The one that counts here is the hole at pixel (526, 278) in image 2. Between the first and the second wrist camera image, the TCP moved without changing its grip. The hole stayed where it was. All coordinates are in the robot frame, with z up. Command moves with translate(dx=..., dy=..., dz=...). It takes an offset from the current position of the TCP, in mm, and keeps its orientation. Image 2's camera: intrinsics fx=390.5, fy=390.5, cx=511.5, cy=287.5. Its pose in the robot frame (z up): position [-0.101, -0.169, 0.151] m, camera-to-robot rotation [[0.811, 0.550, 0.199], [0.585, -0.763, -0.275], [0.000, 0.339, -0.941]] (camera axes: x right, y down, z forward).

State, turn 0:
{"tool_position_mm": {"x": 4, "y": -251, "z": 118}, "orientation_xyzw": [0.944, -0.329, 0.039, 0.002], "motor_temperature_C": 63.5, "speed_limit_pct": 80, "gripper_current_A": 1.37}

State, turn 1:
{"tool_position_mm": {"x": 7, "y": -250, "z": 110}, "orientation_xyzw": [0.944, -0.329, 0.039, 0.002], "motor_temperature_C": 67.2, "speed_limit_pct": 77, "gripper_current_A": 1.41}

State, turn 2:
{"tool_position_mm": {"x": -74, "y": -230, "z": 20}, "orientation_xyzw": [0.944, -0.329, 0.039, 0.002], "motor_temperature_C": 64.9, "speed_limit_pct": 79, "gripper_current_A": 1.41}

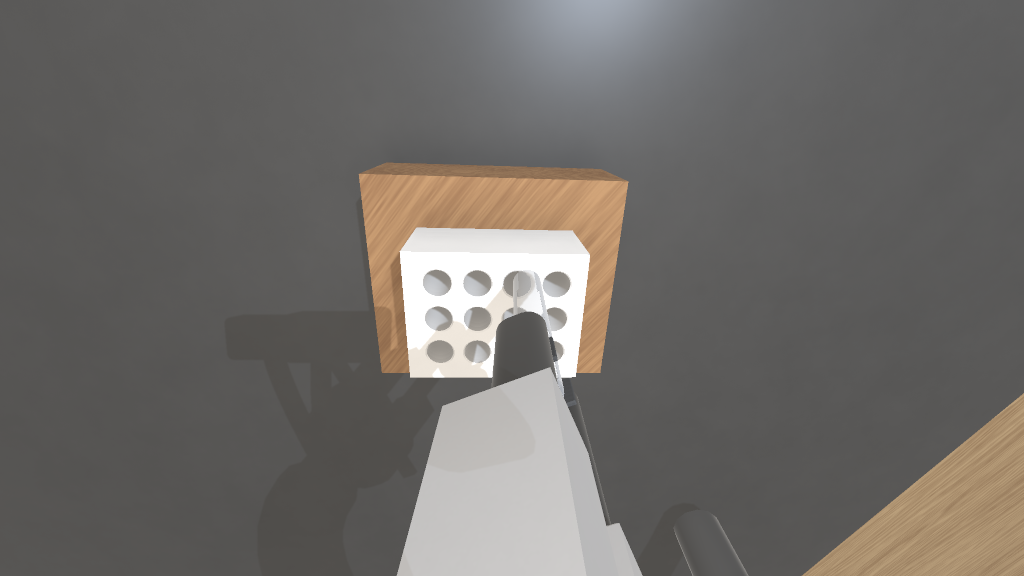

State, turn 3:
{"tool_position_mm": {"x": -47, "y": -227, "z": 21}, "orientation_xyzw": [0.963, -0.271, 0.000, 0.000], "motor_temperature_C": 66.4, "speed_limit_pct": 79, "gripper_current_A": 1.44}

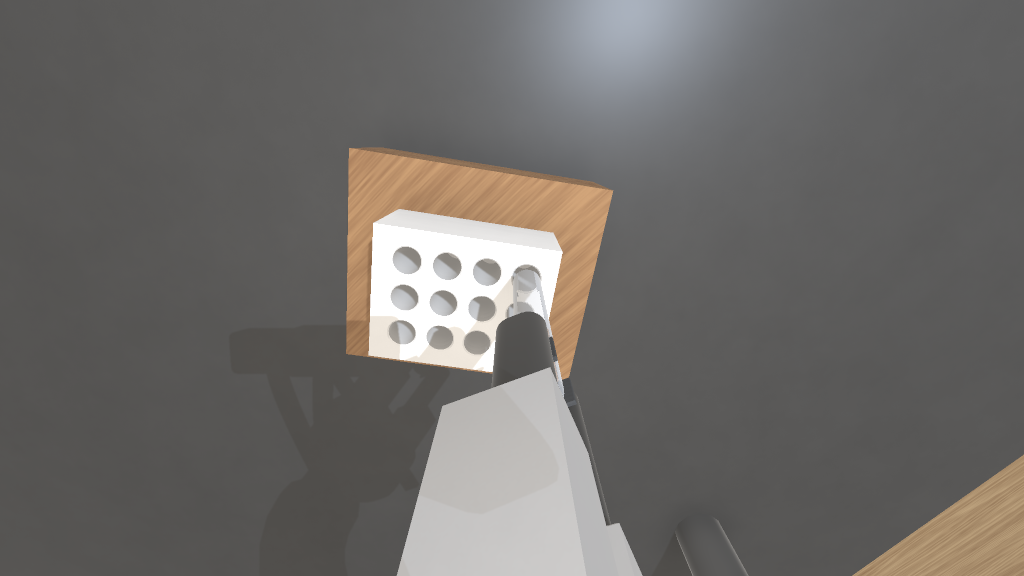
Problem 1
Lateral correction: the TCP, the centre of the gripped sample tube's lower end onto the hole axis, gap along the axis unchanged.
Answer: translate(dx=0, dy=0, dz=0)
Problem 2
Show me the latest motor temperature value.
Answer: 66.4 C
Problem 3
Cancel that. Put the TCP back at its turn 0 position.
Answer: translate(dx=51, dy=-24, dz=97)
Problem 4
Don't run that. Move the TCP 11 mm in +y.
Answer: translate(dx=0, dy=11, dz=0)
